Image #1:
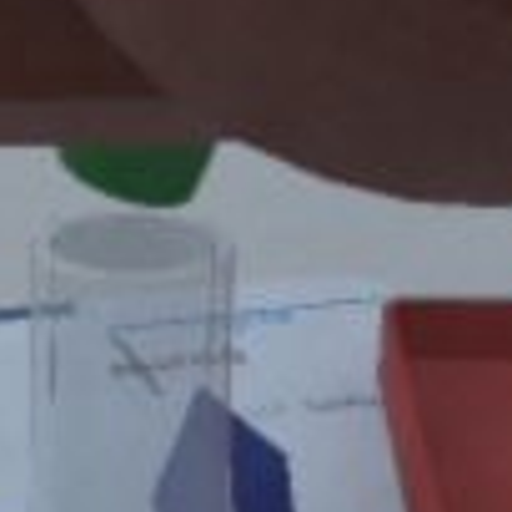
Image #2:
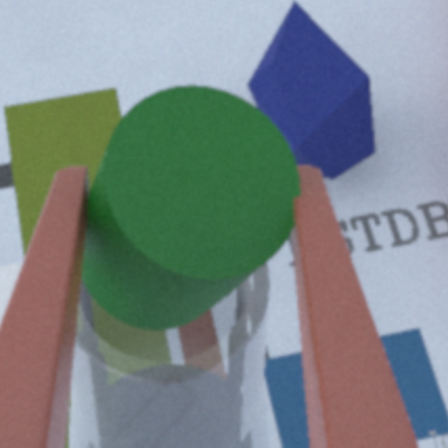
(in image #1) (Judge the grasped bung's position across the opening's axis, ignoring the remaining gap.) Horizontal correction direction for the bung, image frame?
right

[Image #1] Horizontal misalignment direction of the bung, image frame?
left

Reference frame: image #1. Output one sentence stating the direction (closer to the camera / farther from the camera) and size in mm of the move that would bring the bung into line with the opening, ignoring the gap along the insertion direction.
Move it 2.2 mm farther from the camera.

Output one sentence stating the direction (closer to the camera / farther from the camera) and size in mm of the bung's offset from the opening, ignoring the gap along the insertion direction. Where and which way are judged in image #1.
The bung is 2.2 mm closer to the camera.

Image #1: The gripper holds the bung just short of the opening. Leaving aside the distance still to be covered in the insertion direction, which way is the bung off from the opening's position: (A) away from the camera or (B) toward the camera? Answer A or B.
B

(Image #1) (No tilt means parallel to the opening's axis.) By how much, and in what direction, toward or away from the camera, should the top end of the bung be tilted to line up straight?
8° away from the camera

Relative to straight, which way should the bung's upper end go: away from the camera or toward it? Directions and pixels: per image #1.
Its upper end should go away from the camera.

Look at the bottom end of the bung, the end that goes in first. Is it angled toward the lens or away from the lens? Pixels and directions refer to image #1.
away

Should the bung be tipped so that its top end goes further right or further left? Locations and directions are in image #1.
left
